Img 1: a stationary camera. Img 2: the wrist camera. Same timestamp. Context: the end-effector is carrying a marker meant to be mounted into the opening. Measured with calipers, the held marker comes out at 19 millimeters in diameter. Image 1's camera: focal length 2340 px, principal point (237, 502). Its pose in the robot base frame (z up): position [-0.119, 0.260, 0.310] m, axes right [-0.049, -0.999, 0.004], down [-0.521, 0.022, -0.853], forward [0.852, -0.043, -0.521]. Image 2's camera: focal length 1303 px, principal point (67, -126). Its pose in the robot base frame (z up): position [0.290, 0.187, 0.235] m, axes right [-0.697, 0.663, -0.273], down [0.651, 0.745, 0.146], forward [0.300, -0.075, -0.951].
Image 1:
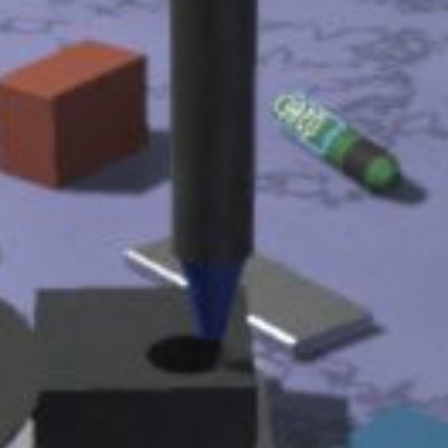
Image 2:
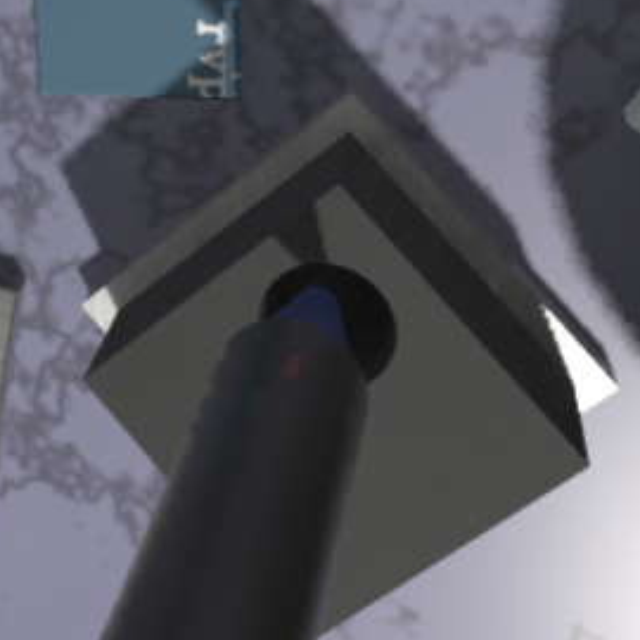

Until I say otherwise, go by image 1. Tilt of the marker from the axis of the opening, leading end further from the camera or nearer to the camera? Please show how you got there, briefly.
If it were straight, the marker would be seen about 62° from end-on
It's seen about 67° from end-on
Its rear end leans 67 - 62 = 5° further from the camera, so its leading end points nearer to the camera
Answer: nearer

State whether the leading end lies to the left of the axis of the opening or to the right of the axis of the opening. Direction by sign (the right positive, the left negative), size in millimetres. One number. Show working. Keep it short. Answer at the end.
Leading end at (212, 362), opening at (188, 354)
Gap along the axis ≈ 0.2 mm
Pushed straight in, it lands at (212, 363)
Its miss has a component of 23.8 px to the right
Scale that way ≈ 4.31 px/mm
Offset = 23.8 / 4.31 = 5.5 mm
Answer: 5.5

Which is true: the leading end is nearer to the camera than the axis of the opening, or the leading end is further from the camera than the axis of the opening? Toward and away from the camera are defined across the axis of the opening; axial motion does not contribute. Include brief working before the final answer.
Image 1: leading end at (212, 362), opening at (188, 354)
Image 2: leading end at (325, 282), opening at (326, 327)
Let g be the gap along the axis, d the offset away from image 1's camera, and s the offset to the right in image 1
s ≈ 5.5 mm
In image 1 it looks -1.9 mm out along the axis: 0.88 g + 0.47 d = -1.9
In image 2 it looks -1.2 mm across the axis (right is positive): -0.66 d - 0.75 s = -1.2
Solving: g = 0.2 mm, d = -4.4 mm
Answer: nearer
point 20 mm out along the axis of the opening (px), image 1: (187, 276)
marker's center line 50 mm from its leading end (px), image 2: (254, 503)
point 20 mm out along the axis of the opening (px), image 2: (313, 400)
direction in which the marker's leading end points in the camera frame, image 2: [0.34, -0.19, 0.92]
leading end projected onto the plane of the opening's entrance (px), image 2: (325, 281)
